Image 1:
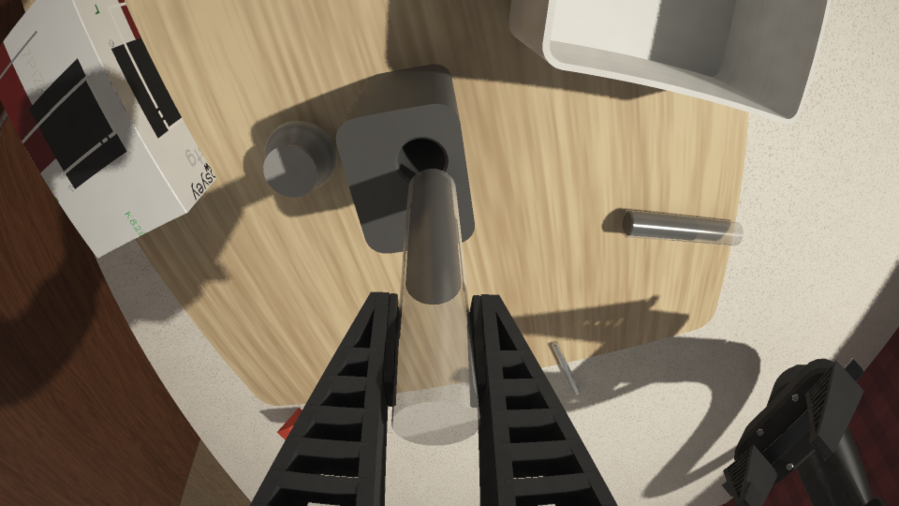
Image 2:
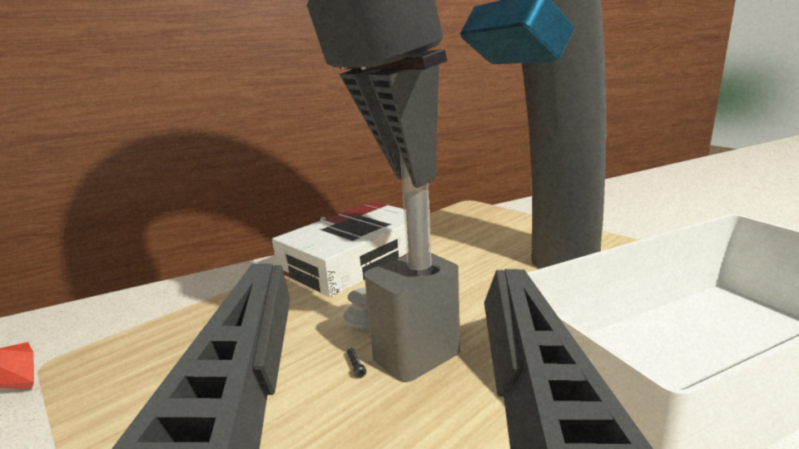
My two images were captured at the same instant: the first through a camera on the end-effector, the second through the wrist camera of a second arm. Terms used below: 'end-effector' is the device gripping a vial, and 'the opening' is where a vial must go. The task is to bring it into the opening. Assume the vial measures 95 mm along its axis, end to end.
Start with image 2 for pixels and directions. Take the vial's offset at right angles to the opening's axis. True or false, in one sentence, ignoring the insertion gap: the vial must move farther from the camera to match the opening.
True, it must move farther from the camera.

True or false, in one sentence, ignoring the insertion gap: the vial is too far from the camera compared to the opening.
False, it is not too far from the camera.

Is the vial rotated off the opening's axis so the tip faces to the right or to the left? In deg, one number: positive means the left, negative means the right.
0
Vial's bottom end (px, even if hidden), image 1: (432, 188)
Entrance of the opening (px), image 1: (421, 161)
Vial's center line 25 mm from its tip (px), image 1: (432, 226)
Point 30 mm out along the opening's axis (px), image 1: (419, 201)
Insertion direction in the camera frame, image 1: [-0.02, -0.60, 0.80]
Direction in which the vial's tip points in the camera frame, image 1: [-0.03, -0.60, 0.80]
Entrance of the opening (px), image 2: (426, 269)
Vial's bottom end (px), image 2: (419, 265)
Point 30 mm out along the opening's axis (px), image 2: (424, 230)
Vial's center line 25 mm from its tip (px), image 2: (417, 233)
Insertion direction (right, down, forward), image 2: [0.07, 0.93, 0.35]
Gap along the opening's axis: 6.6 mm
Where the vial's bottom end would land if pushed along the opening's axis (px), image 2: (419, 274)
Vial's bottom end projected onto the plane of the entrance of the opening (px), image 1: (432, 180)

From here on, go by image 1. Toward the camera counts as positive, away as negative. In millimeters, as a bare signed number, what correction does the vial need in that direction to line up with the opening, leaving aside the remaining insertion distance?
7.7

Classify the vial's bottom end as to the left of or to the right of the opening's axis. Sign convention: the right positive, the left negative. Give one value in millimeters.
+4.2

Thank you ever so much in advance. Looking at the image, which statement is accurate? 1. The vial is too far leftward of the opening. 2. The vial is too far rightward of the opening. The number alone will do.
2
